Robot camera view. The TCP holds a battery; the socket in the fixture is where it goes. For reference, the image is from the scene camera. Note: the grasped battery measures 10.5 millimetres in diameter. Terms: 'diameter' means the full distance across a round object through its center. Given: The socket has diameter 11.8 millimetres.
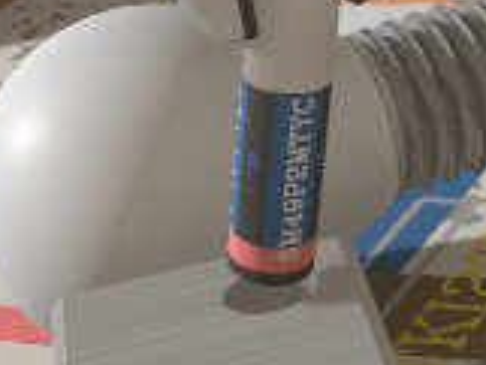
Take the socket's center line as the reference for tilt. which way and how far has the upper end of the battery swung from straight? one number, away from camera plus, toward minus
-7°
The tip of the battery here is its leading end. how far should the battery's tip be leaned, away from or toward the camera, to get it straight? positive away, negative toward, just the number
-7°
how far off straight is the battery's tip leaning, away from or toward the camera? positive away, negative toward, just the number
+7°
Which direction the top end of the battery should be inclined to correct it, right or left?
It should be inclined to the left.
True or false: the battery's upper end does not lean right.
false
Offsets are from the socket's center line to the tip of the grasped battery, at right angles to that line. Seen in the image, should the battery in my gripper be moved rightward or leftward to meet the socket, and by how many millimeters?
Leftward, 0.7 mm
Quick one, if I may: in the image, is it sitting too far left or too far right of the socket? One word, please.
right
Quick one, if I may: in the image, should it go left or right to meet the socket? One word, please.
left
